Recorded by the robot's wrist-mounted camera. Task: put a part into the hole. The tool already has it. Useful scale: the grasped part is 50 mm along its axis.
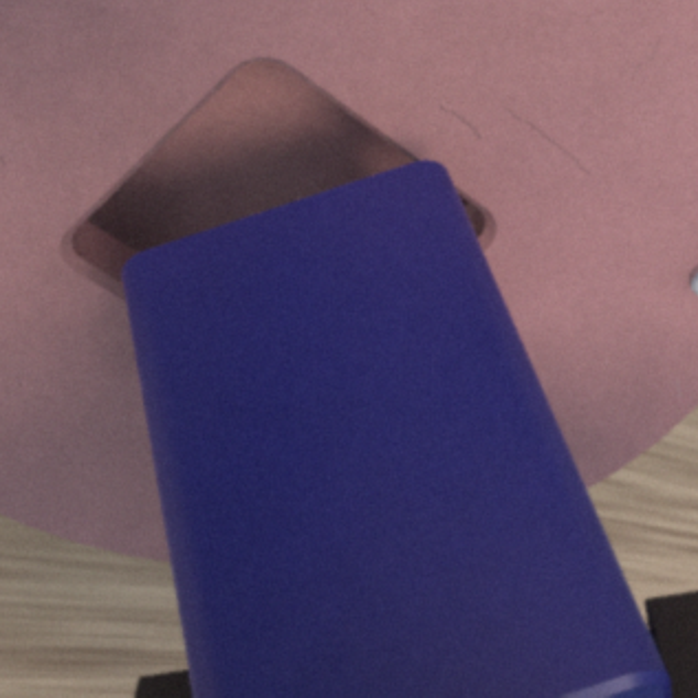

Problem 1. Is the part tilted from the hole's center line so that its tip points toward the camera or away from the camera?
Toward
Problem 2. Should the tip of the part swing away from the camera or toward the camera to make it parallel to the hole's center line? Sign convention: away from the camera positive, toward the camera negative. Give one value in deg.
6
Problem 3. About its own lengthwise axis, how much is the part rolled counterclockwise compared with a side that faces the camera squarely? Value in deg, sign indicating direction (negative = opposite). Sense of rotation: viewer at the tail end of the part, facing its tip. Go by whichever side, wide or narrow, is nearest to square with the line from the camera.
2
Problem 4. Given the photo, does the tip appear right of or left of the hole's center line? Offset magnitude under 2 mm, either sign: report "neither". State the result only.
Right
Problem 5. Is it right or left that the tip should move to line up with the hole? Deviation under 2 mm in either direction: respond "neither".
Left
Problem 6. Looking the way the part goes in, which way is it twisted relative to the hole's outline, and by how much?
Clockwise, 34°
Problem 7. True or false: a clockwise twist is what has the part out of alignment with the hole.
True
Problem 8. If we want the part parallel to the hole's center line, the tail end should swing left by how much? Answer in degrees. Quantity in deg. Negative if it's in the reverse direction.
12
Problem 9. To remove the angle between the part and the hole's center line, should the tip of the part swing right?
Yes
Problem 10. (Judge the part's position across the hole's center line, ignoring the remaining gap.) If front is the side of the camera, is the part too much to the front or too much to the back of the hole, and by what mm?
Too much to the back, 2.5 mm.
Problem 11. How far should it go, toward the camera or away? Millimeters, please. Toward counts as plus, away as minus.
+2.5 mm
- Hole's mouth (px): (277, 240)
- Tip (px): (315, 306)
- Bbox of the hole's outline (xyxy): [58, 54, 499, 393]
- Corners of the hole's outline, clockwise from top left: (58, 252), (260, 54), (499, 229), (292, 393)
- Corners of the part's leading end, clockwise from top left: (120, 258), (436, 154), (481, 347), (211, 436)
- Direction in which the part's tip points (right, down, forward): [-0.22, -0.67, 0.71]
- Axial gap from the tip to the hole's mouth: 7.0 mm
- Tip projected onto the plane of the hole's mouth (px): (314, 258)
